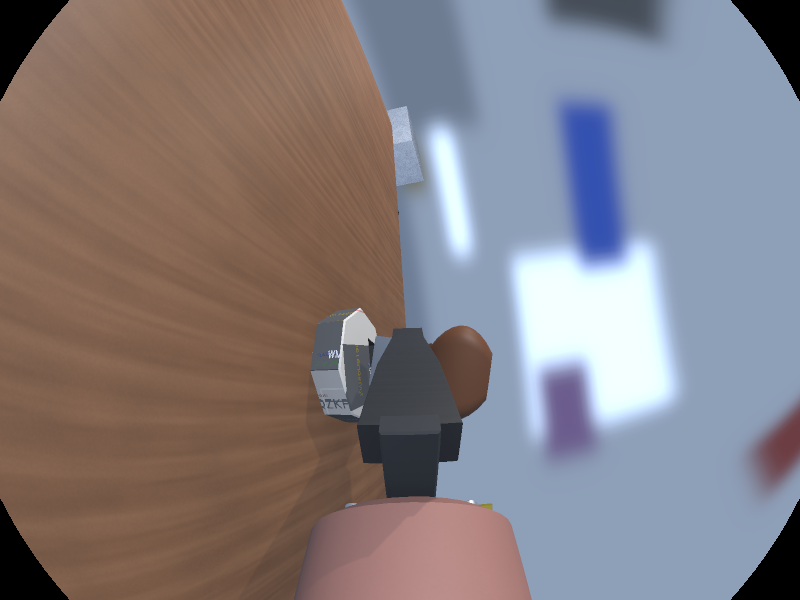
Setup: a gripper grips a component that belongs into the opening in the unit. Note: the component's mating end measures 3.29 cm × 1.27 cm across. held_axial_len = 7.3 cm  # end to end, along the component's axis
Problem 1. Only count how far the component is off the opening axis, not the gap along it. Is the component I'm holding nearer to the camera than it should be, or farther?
It's nearer than it should be.
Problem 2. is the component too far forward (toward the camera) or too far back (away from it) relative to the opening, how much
too far forward, 16 mm
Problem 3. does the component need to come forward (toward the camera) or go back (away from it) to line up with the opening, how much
back, 16 mm
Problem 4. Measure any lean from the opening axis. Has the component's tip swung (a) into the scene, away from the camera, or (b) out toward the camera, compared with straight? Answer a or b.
a
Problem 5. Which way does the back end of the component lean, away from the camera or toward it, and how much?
Toward the camera, 6 degrees.
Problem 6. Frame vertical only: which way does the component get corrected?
Toward the bottom
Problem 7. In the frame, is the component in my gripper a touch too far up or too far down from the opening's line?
up
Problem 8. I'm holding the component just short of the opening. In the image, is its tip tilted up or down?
Up
